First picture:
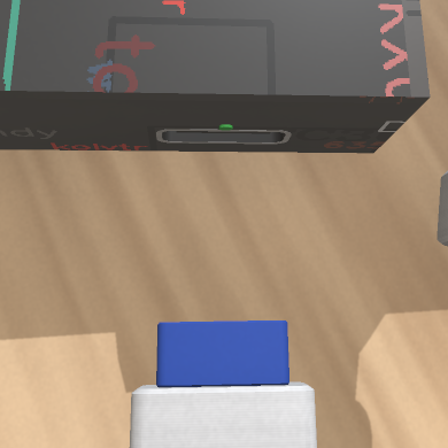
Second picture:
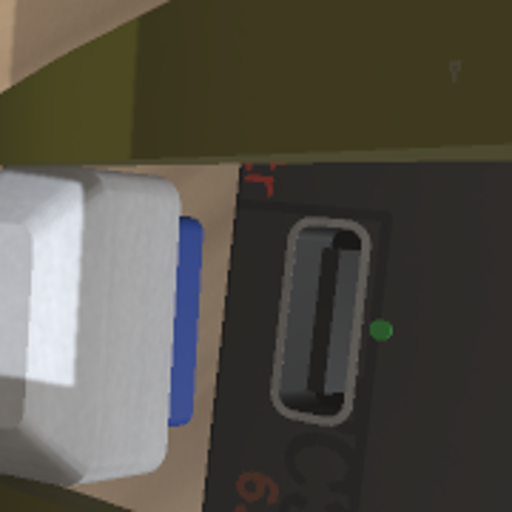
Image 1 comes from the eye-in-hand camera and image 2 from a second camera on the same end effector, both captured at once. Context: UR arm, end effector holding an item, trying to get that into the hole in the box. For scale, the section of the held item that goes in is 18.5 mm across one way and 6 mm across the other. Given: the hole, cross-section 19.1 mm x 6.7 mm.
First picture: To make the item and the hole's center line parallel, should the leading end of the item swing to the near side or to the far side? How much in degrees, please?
Far side, 0.4°
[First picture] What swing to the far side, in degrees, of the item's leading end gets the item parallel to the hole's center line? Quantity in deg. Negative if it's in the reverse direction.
+0.4
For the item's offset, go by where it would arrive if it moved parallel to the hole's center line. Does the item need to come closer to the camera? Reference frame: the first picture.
Yes.
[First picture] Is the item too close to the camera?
No.
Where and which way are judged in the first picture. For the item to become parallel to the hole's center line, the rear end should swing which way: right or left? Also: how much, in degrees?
Left, 0.5°
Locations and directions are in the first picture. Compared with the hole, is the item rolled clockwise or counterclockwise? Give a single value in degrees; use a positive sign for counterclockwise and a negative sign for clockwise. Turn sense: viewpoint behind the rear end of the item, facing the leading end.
+3.0
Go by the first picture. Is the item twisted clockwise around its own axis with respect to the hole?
No
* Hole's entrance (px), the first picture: (223, 136)
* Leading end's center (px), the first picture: (222, 321)
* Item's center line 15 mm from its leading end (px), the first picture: (223, 438)
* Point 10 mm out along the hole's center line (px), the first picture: (223, 201)
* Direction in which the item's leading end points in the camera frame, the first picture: [-0.02, -0.93, 0.37]
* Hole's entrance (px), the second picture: (319, 320)
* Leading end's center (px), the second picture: (168, 319)
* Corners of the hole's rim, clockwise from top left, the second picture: (298, 224), (363, 230), (341, 420), (277, 407)
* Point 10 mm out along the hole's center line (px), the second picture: (273, 321)
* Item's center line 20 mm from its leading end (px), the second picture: (36, 322)
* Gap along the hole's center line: 27.0 mm
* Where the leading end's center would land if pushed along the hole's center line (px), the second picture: (304, 318)
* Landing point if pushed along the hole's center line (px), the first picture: (222, 139)
